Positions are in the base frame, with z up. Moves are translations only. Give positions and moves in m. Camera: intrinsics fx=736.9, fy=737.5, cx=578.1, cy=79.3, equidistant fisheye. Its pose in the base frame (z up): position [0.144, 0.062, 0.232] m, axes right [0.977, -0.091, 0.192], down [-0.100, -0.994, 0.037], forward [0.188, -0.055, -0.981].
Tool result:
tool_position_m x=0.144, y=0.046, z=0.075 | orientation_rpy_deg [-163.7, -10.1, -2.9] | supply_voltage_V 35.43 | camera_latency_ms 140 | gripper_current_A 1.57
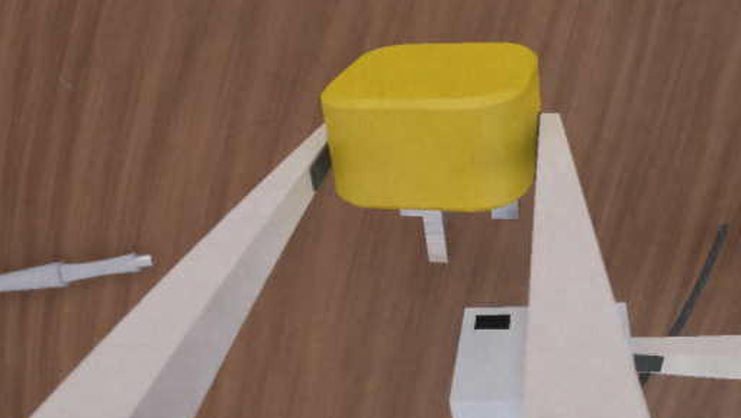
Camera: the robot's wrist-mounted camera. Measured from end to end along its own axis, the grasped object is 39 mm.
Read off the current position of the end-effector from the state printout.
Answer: x=0.144, y=0.046, z=0.075
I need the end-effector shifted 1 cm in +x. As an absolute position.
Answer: x=0.154, y=0.046, z=0.075
